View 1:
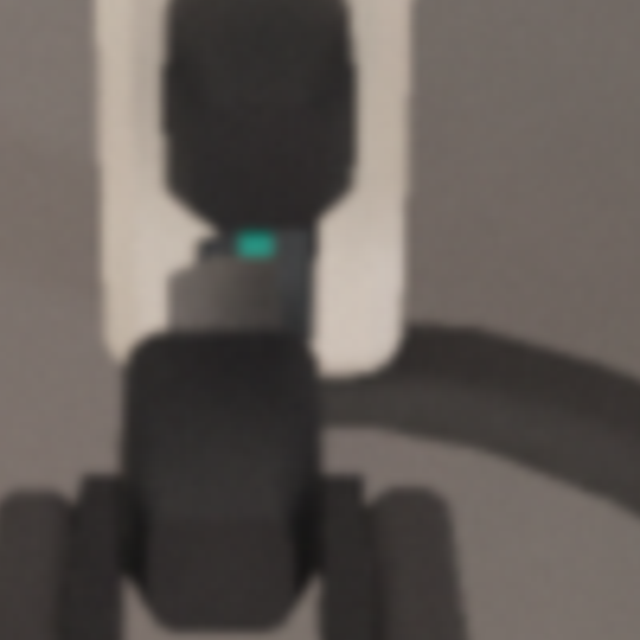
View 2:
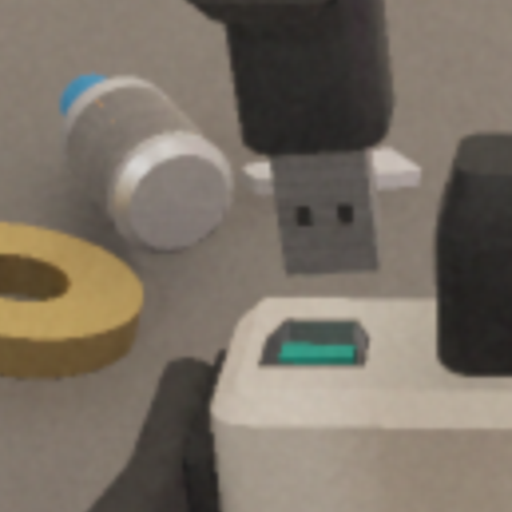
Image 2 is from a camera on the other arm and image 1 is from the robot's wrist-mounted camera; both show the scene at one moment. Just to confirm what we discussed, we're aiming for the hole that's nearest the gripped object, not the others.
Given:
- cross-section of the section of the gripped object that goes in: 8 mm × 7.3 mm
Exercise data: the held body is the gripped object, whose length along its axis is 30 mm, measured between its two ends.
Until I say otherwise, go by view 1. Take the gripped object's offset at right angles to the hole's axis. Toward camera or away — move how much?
1.9 mm away from the camera.
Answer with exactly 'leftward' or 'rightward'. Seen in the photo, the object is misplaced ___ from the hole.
leftward
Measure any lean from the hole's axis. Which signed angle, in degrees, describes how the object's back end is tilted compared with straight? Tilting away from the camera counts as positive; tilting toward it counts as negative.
+4°
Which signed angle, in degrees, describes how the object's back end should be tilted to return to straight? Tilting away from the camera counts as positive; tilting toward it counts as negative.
-4°
